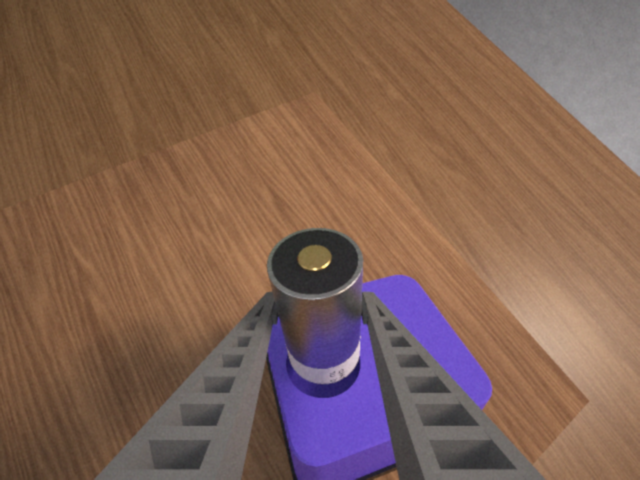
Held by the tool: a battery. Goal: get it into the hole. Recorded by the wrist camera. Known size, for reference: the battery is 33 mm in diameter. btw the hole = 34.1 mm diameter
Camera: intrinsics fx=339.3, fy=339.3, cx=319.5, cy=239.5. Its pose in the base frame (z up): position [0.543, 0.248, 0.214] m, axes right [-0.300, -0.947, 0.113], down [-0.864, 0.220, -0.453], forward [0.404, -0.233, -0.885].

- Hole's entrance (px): [323, 361]
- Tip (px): [324, 348]
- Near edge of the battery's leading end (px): [324, 384]
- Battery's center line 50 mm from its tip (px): [316, 279]
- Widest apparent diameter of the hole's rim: 74 px
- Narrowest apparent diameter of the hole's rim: 68 px
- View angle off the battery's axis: 29°
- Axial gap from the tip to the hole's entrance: 2 mm
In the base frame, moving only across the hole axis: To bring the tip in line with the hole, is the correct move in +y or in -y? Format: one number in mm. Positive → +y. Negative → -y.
+2
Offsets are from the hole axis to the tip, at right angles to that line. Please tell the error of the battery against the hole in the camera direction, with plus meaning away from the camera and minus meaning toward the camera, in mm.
+5 mm
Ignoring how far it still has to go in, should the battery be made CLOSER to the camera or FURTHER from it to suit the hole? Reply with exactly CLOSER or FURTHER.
CLOSER
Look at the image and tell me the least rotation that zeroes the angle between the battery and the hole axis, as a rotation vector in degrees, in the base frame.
[3, 3, -1]
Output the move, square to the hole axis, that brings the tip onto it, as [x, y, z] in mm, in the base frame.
[-4.0, 1.9, 1.8]
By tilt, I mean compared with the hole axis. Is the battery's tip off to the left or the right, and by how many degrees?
The right, 3°
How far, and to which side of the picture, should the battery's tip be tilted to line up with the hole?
3° to the left
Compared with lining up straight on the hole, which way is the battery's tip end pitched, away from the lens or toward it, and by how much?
Away from the lens, 4°
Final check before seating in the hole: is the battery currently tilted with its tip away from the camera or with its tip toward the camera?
It is tilted with its tip 4° away from the camera.
